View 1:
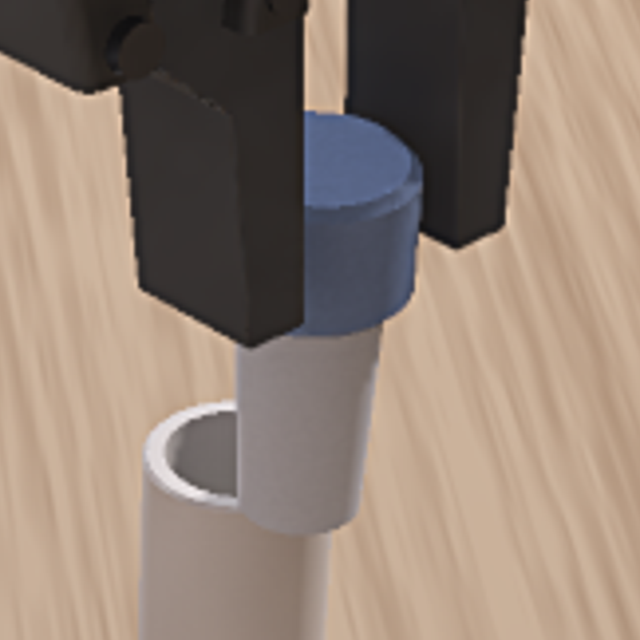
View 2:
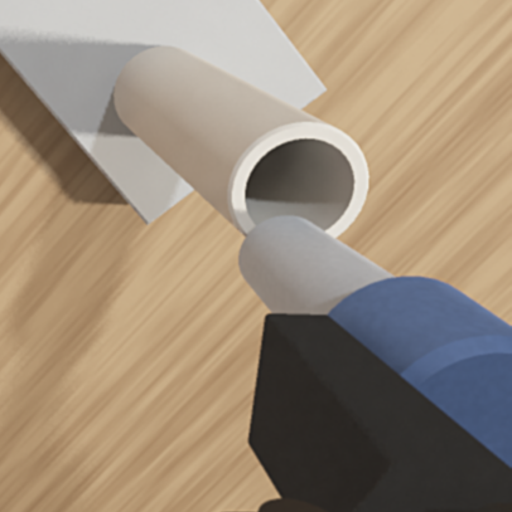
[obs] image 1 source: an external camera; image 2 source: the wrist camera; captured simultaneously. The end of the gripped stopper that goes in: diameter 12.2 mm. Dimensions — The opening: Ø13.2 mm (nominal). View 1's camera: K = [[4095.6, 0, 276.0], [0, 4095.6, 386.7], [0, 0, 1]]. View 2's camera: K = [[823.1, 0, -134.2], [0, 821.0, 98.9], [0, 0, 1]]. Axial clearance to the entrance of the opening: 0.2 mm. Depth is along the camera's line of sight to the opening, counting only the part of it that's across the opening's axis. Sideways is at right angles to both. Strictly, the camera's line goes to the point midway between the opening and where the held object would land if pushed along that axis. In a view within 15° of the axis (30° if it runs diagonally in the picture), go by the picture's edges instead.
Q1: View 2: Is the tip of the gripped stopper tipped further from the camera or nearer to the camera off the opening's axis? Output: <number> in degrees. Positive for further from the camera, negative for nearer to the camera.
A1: 0
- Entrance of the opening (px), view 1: [239, 453]
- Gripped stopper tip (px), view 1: [299, 499]
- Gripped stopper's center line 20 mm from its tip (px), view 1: [310, 302]
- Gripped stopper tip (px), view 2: [281, 255]
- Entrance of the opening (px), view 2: [299, 190]
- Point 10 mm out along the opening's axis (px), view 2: [346, 223]
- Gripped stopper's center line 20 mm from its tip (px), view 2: [380, 343]
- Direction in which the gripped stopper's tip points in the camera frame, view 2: [0.00, -0.25, 0.97]
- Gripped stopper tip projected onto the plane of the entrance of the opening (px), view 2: [280, 254]
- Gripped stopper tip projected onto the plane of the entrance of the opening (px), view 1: [298, 500]
